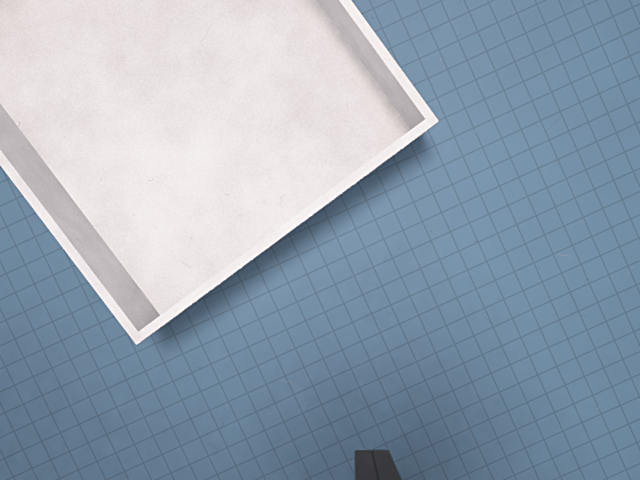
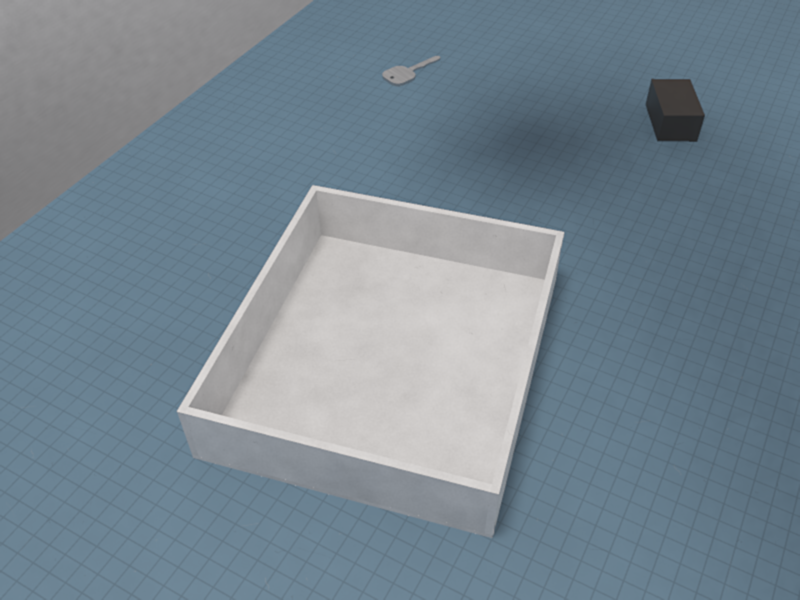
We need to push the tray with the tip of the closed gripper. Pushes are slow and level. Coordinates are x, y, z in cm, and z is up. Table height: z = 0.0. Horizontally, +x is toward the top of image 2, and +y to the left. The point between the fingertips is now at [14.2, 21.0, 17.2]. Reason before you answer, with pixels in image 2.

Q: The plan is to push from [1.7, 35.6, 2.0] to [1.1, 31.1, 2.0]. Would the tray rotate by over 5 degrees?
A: Center of mass: [390, 347]
Path: [216, 326] to [295, 333]
Looking along the push, its line passes 0.2 cm right of the center of mass.
That leaves almost no lever to turn it.
Answer: No.
